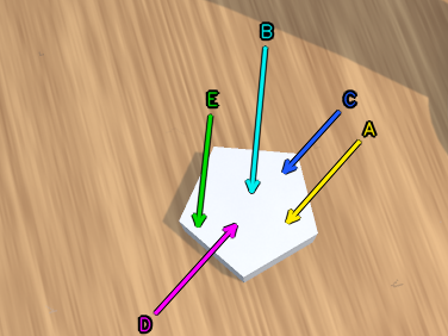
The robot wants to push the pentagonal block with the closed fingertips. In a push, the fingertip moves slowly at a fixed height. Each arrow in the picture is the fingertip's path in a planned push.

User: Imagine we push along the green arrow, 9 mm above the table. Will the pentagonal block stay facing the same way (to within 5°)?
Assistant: No.
